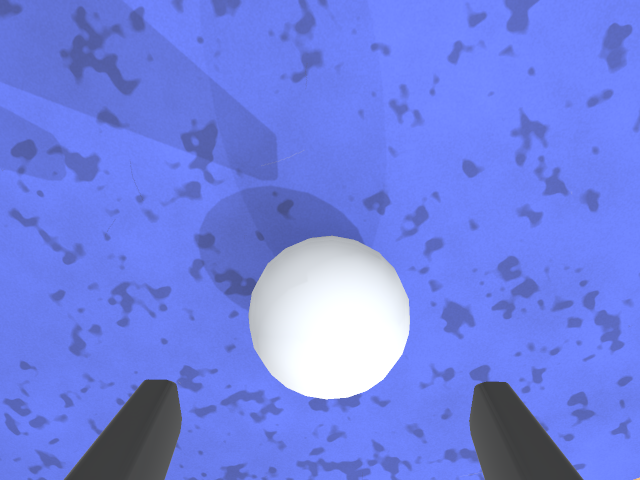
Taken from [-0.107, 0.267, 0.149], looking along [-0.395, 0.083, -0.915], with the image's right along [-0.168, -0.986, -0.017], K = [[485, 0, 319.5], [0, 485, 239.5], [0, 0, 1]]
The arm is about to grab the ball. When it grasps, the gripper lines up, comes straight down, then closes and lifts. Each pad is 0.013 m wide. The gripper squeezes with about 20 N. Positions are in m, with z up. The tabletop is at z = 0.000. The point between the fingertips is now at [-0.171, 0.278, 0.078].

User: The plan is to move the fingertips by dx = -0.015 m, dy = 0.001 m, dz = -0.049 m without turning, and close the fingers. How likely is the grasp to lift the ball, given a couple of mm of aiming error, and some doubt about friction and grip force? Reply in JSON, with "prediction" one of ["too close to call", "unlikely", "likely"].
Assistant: {"prediction": "likely"}
